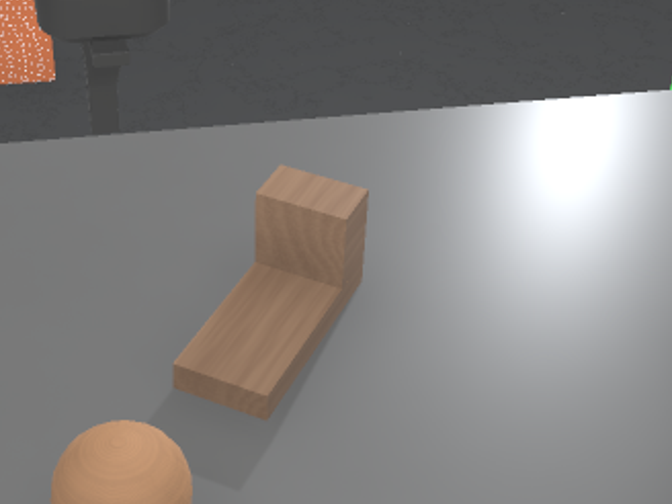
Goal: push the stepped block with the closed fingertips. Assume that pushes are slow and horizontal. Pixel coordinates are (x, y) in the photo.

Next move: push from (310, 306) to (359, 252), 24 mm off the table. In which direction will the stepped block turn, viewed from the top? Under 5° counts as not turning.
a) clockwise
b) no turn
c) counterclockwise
c
